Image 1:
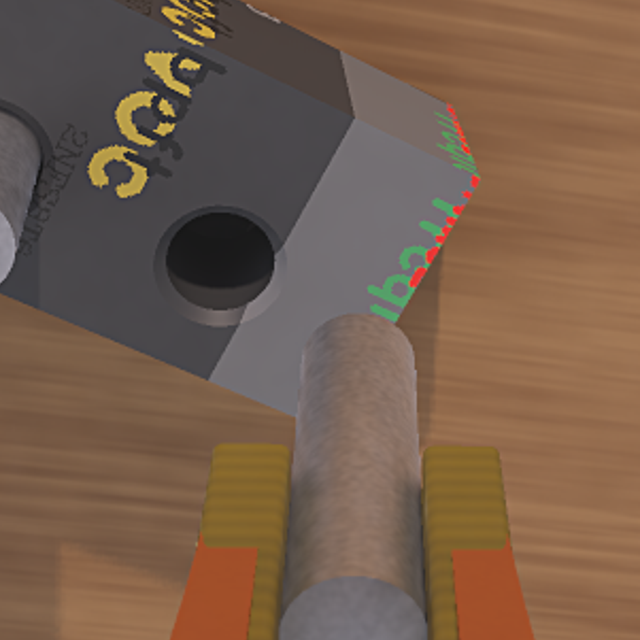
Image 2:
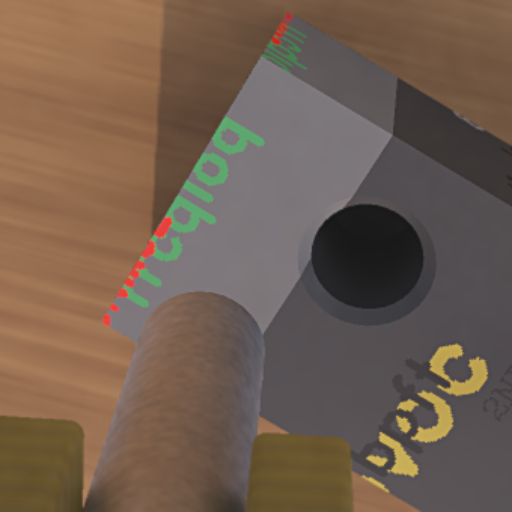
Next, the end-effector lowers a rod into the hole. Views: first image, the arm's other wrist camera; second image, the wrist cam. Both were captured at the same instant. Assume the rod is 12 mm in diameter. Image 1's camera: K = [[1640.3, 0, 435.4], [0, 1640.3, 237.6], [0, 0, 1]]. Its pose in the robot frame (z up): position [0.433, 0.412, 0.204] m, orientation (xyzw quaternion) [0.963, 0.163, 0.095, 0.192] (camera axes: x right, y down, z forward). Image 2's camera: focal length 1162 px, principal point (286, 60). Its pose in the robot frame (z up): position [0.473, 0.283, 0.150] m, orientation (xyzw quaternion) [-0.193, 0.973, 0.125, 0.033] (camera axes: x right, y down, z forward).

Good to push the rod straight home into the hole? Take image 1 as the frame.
No. Tilt the rod's rear end 5° right, pivoting on its leading end. Move the rod 14.4 mm left and 1.2 mm towards the camera. Then slide it straight in.
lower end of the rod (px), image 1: (358, 363)
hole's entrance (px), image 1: (220, 266)
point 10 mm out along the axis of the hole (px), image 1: (220, 303)
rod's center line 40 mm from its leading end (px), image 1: (354, 591)
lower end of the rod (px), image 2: (201, 350)
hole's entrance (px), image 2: (366, 261)
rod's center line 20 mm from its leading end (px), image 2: (176, 472)
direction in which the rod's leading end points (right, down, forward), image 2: [0.03, -0.23, 0.97]
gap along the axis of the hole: 24.8 mm
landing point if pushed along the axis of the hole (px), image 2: (241, 248)
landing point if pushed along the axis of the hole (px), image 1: (342, 266)
